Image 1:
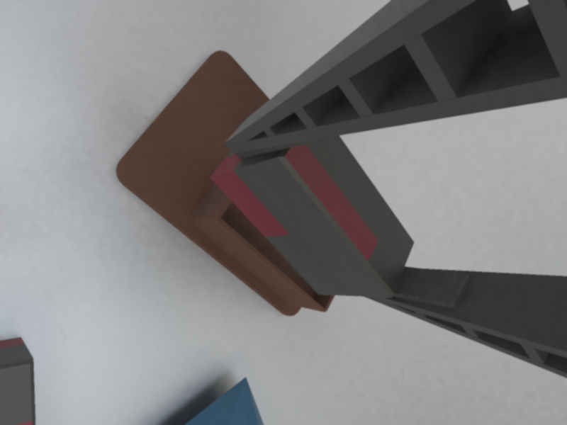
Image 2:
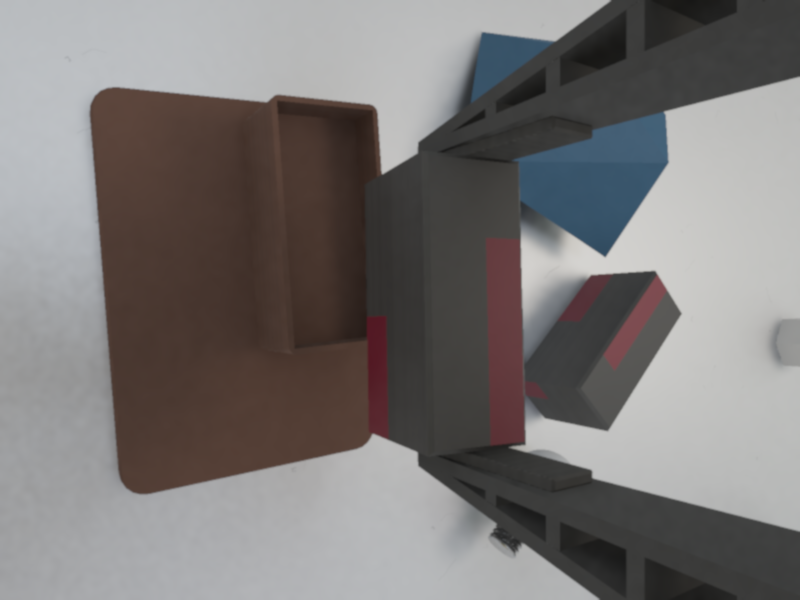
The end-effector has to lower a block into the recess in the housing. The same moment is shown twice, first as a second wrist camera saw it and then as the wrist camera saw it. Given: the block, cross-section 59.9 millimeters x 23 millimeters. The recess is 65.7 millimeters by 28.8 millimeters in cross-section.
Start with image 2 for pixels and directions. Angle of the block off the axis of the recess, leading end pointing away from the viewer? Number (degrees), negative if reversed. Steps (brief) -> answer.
If it were straight, the block would be seen about 32° from end-on
It's seen about 25° from end-on
Its tail end leans 32 - 25 = 7° toward the viewer, so its leading end points away from the viewer
Answer: 7
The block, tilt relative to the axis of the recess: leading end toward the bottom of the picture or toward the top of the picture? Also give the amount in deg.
down, 3°
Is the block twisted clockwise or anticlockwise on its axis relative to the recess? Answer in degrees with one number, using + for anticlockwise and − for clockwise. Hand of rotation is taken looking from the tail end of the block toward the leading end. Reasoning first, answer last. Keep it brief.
Across its leading end, its midline runs from [406, 192] to [410, 423]
Matched to the recess, that would run from [398, 192] to [417, 422]
So it's rolled about 4° clockwise
Answer: -4
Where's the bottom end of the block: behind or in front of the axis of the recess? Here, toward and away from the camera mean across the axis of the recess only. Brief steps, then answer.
Image 2: leading end at [408, 307], recess at [335, 225]
Image 1: leading end at [282, 216], recess at [293, 239]
Let g be the gap along the axis, d the offset away from image 2's camera, and s the offset downward in image 2
s ≈ 24.1 mm
In image 2 it looks 11.7 mm out along the axis: 0.44 g + 0.89 d - 0.14 s = 11.7
In image 1 it looks -4.0 mm out along the axis: 0.61 g - 0.41 d - 0.68 s = -4.0
Solving: g = 23.8 mm, d = 5.2 mm
Answer: behind
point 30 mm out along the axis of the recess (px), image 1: [343, 240]
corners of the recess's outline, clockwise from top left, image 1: [259, 161], [352, 256], [324, 309], [220, 217]
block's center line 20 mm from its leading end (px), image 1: [324, 210]
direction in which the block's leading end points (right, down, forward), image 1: [-0.67, 0.10, 0.74]
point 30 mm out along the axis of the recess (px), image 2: [389, 209]
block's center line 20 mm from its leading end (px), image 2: [446, 304]
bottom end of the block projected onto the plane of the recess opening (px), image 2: [364, 308]
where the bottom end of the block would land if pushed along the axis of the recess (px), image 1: [247, 218]
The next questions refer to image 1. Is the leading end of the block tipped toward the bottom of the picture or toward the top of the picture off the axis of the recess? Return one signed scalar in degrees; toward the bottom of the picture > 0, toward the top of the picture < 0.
4
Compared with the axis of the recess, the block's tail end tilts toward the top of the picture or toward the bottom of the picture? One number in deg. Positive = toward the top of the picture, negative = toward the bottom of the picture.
4
